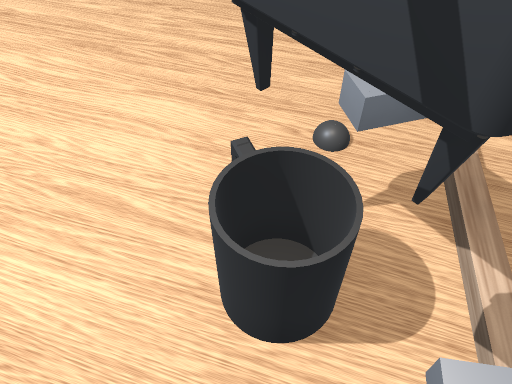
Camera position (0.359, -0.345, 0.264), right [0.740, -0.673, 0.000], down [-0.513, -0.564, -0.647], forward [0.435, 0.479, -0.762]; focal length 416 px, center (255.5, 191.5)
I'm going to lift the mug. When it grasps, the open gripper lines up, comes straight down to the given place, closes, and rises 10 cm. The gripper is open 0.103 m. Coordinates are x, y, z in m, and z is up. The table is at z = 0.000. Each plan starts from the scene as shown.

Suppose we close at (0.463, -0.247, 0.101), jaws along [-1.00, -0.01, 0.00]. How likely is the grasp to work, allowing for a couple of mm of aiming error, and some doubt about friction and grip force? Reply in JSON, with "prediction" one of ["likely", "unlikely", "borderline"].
{"prediction": "unlikely"}

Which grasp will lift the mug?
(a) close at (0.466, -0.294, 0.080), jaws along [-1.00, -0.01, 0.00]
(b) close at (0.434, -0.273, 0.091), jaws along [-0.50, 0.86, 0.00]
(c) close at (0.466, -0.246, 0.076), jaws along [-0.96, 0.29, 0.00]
(c)

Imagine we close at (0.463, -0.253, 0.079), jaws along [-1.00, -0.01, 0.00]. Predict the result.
It's held firmly, and lifts cleanly.

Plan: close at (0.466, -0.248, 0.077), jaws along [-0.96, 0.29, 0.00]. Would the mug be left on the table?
No
